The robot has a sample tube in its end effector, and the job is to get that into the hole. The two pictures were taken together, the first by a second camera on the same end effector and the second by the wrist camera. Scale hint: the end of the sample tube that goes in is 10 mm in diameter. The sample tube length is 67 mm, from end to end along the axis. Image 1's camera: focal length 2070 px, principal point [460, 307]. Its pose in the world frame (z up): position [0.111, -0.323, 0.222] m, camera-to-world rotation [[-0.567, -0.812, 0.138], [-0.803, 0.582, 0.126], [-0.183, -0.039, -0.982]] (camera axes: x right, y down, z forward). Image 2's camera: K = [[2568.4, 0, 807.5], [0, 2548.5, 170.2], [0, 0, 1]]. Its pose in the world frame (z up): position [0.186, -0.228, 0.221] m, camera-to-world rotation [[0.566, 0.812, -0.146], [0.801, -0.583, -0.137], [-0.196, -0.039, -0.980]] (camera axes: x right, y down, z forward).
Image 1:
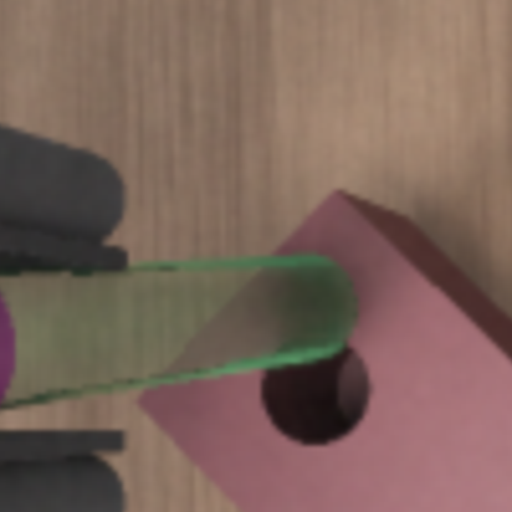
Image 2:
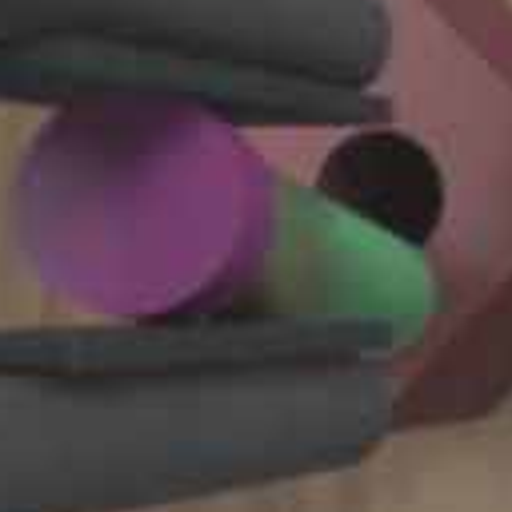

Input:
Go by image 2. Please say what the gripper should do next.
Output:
Swing the sample tube's back end 5° down in the image and 10° farther from the camera, pivoting on its tip. Move the sample tube 8 mm up in the image. Then guide it straight in.
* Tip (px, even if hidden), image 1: [313, 306]
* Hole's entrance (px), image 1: [315, 389]
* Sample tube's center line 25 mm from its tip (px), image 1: [186, 319]
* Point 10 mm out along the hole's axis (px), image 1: [287, 389]
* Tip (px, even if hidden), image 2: [372, 296]
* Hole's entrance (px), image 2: [378, 196]
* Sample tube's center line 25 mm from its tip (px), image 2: [303, 269]
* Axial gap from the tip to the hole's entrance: 1 mm
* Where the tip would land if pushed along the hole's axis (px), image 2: [377, 296]
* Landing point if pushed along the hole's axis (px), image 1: [316, 306]
